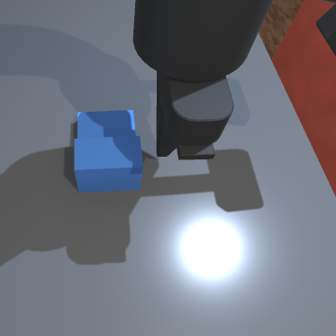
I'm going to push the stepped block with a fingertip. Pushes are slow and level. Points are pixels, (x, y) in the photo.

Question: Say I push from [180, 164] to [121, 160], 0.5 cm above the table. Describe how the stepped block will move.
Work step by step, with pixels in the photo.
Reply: In the photo, it goes mostly left.
The center of mass is at [107, 153]. Projected to the push's height, it's at [107, 159].
The push's line passes through the center of mass.
Pushing left, through the center of mass, slides it with almost no turn.
Answer: It slides along with almost no turn.
